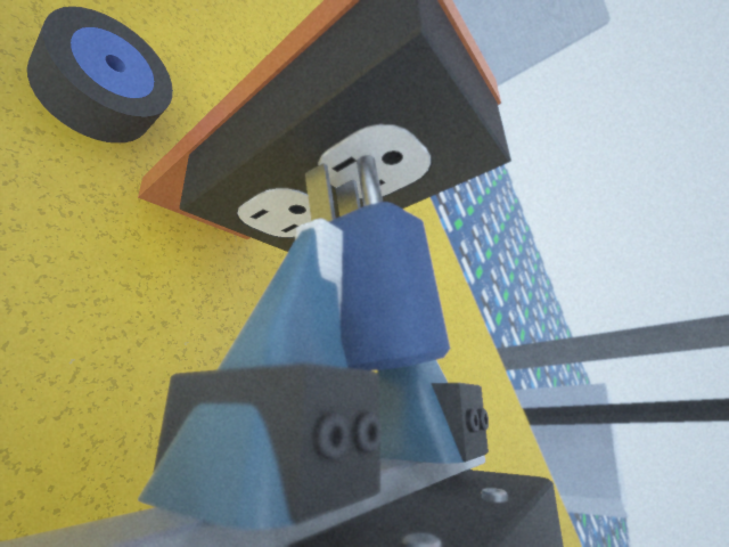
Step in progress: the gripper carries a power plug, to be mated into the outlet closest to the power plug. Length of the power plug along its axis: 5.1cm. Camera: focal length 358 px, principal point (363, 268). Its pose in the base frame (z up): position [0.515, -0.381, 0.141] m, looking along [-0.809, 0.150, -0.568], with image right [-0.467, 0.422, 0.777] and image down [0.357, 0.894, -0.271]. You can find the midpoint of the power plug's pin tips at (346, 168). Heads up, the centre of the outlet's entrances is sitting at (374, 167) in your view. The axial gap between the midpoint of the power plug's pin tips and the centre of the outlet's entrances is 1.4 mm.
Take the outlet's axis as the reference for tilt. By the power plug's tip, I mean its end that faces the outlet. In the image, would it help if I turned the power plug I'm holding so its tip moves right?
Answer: Yes
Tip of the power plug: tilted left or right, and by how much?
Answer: Left by 6.5°
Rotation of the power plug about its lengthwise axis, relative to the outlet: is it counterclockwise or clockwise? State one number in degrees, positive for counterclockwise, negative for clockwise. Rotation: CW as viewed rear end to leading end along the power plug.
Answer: -4.1
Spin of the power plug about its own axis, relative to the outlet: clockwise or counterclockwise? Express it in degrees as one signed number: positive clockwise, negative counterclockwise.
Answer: 4.1
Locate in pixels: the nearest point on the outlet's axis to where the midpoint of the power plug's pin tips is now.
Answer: (374, 172)
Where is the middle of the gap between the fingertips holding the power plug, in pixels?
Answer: (363, 254)
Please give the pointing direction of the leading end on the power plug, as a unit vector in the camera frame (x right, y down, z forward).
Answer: [-0.16, -0.96, 0.24]
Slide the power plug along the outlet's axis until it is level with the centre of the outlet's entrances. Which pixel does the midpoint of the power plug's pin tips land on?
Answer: (346, 164)
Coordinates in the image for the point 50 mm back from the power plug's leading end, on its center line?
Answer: (379, 364)
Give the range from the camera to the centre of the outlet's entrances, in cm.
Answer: 10.0 cm
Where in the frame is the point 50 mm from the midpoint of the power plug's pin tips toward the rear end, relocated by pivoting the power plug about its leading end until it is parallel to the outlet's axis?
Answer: (352, 365)
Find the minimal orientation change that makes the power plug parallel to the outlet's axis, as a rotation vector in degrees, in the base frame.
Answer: [0, 0, -11]
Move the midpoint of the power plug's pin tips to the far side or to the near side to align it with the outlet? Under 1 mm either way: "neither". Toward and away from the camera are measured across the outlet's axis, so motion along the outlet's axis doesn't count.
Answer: far side
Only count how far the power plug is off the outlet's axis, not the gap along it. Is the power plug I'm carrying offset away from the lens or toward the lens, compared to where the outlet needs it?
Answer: It's offset toward the lens.
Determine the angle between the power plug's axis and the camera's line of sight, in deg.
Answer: 60.3°
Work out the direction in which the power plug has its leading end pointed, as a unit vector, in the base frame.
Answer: [-0.46, -0.89, 0.00]
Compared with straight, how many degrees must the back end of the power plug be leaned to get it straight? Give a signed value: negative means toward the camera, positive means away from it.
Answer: -8.6°
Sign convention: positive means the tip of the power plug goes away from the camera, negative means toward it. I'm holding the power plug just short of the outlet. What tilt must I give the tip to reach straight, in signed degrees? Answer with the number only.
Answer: 8.6
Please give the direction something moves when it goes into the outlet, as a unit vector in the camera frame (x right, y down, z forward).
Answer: [-0.04, -0.92, 0.38]
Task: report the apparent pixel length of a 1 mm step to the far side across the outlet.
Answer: 2.4
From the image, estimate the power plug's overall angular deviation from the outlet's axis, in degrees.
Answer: 10.8°
